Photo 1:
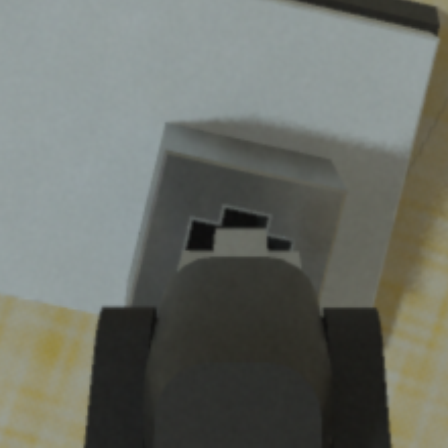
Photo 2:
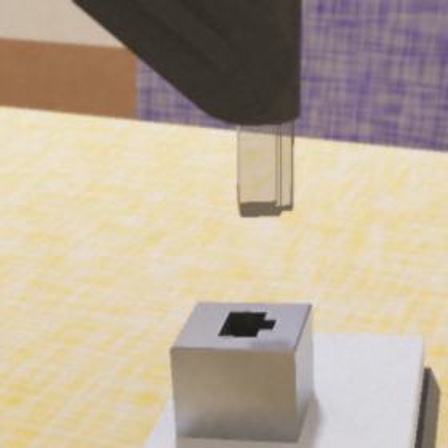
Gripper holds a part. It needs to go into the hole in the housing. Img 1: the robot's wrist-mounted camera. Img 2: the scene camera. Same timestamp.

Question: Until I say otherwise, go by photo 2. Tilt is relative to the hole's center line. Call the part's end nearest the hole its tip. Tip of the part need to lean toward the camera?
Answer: No

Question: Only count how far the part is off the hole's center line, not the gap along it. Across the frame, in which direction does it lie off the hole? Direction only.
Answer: right

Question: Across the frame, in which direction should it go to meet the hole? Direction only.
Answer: left

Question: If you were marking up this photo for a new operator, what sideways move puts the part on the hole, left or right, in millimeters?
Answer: Left, 3.4 mm

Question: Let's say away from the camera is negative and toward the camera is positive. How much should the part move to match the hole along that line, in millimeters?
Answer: +0.7 mm

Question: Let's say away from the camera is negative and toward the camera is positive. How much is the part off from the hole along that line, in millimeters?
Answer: -0.7 mm

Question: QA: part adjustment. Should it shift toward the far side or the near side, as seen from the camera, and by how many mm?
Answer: Near side, 0.7 mm

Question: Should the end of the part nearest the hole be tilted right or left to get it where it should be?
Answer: right

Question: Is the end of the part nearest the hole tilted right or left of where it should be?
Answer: left
